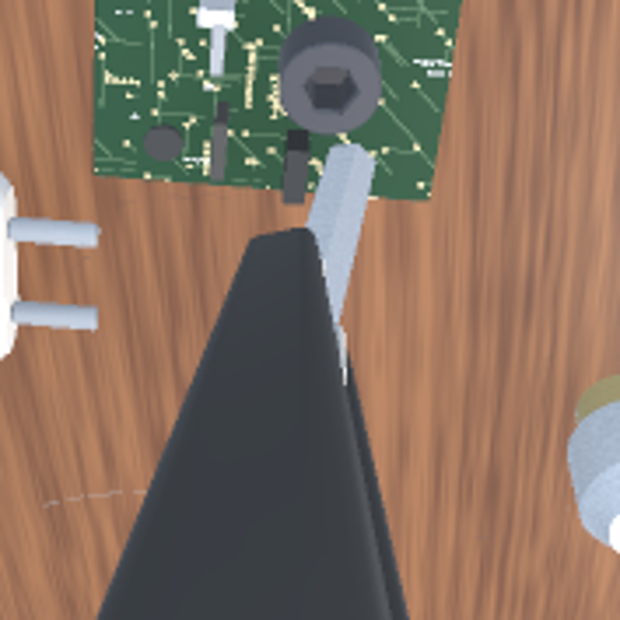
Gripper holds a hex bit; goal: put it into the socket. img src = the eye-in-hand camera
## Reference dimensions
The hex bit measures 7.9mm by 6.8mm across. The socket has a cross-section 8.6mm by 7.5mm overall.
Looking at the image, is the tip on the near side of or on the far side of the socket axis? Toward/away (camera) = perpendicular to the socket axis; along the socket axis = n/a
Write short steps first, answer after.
Tip at (349, 164), socket at (329, 90)
Gap along the axis ≈ 25.6 mm
Pushed straight in, it lands at (345, 82)
Its miss has a component of 7.4 px to the near side
Scale that way ≈ 5.49 px/mm
Offset = 7.4 / 5.49 = 1.3 mm
Final answer: Near side
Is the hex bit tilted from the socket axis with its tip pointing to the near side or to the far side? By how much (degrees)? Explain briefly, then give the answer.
Tip at (349, 164)
20 mm back along its center line: (332, 229)
If it were straight, that would be at (354, 243)
The difference has a component of 14.0 px to the near side
At about 6.33 px/mm, that's 14.0 / 6.33 = 2.2 mm
Its rear end leans asin(2.2 / 20) = 6° that way, so its tip points to the far side
Final answer: 6 degrees to the far side
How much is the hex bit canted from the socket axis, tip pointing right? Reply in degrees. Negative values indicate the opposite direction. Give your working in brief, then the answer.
Tip at (349, 164)
20 mm back along its center line: (332, 229)
If it were straight, that would be at (354, 243)
The difference has a component of 21.2 px left
At about 7.66 px/mm, that's 21.2 / 7.66 = 2.8 mm
Its rear end leans asin(2.8 / 20) = 8° that way, so its tip points right
Final answer: 8
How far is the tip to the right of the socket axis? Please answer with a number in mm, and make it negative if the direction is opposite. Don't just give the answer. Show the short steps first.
Tip at (349, 164), socket at (329, 90)
Gap along the axis ≈ 25.6 mm
Pushed straight in, it lands at (345, 82)
Its miss has a component of 15.7 px right
Scale that way ≈ 6.21 px/mm
Offset = 15.7 / 6.21 = 2.5 mm
Final answer: 2.5
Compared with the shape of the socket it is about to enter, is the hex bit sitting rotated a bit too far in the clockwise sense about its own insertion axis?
No
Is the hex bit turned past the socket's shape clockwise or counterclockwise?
counterclockwise
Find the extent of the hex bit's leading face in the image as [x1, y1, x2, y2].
[327, 145, 371, 184]
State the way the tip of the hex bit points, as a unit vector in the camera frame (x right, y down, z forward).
[0.15, -0.43, 0.89]
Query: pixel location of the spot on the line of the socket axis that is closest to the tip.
(332, 173)
